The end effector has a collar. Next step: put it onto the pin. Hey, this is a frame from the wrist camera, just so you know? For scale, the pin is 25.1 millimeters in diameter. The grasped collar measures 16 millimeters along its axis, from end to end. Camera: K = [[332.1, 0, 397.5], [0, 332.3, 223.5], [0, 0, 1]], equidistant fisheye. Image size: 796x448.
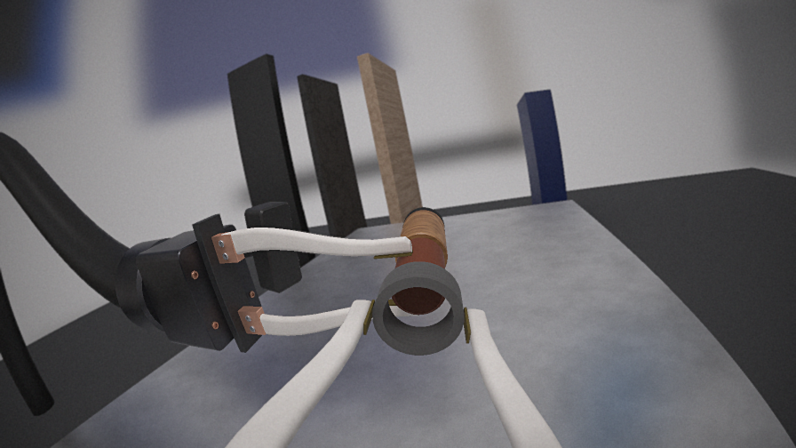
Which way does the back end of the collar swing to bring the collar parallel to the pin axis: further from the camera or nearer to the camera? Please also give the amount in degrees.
further, 2 degrees

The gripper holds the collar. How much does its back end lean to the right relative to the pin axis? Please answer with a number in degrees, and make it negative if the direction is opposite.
-1
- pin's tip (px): (418, 293)
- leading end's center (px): (419, 299)
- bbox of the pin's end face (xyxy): [394, 271, 442, 313]
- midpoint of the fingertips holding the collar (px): (418, 309)
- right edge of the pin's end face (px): (442, 294)
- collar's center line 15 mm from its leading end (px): (418, 317)
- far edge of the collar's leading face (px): (416, 334)
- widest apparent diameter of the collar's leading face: 83 px
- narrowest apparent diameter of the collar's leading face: 72 px
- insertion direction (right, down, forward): [0.10, -0.28, 0.95]
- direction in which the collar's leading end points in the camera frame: [0.11, -0.25, 0.96]
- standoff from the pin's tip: 4.3 mm
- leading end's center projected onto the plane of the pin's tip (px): (420, 295)
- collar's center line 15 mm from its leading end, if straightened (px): (418, 318)
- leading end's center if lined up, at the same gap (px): (417, 297)
